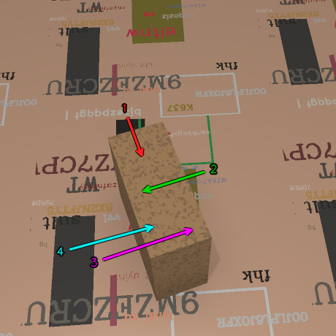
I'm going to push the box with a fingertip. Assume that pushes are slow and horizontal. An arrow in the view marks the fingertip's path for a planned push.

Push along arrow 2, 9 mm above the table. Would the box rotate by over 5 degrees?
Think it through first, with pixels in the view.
The push goes from (203, 171) to (143, 190).
In the view, it goes mostly left.
The center of mass is at (159, 213). Projected to the push's height, it's at (161, 231).
The push's line passes above the center of mass.
Pushing left, above the center of mass, turns it counterclockwise.
Answer: Yes.
